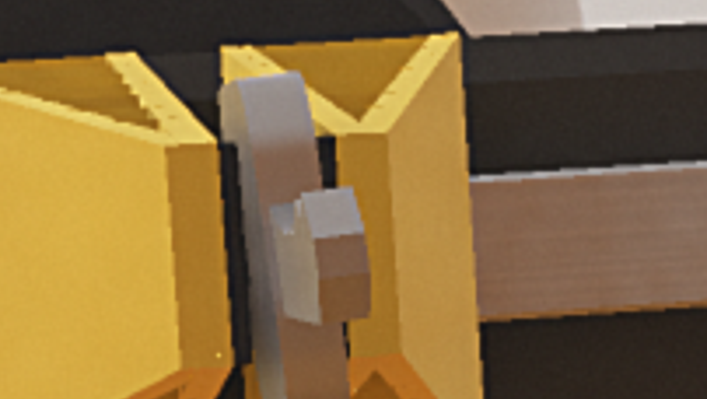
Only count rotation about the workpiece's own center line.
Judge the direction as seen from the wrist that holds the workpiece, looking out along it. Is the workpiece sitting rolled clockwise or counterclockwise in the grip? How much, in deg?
4 degrees clockwise
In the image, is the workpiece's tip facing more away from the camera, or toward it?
toward
